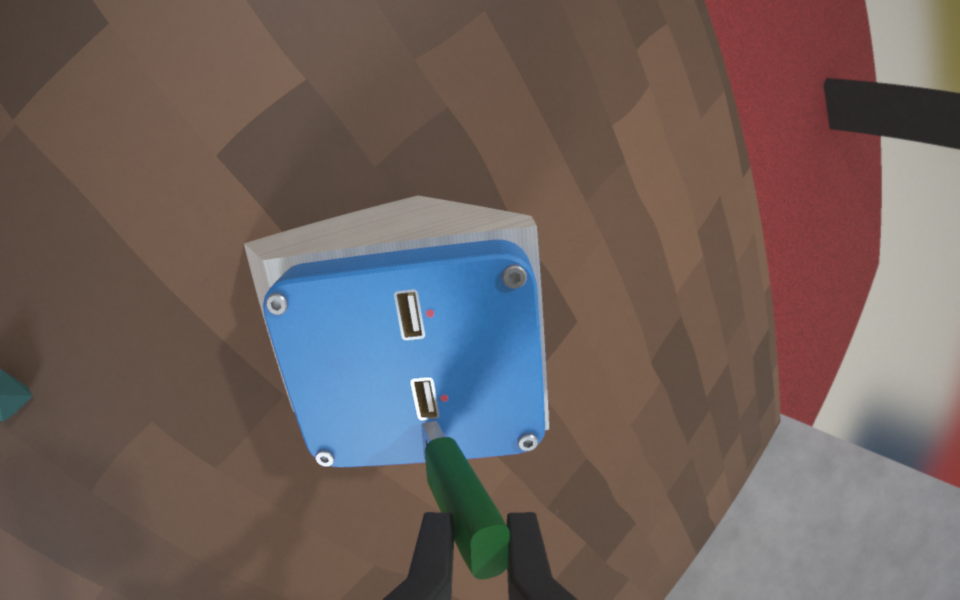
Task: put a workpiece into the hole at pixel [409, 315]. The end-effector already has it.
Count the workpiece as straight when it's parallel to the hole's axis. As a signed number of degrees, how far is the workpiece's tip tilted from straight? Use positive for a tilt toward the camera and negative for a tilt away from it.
-11°

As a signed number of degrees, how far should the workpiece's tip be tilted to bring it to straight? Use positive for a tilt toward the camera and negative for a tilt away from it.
+11°

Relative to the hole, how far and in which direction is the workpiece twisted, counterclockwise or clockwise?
It's twisted 6° clockwise.

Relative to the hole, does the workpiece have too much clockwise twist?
Yes.

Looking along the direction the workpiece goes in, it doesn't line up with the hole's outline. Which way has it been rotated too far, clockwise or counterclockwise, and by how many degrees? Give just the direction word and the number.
clockwise 6

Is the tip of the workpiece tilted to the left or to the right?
The tip is tilted to the left.

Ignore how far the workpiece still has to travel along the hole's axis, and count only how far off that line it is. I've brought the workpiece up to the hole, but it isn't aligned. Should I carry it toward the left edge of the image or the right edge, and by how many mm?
The left edge, 10 mm

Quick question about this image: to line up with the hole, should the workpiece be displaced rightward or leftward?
It should be displaced leftward.

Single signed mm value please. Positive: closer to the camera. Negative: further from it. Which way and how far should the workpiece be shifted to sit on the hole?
36
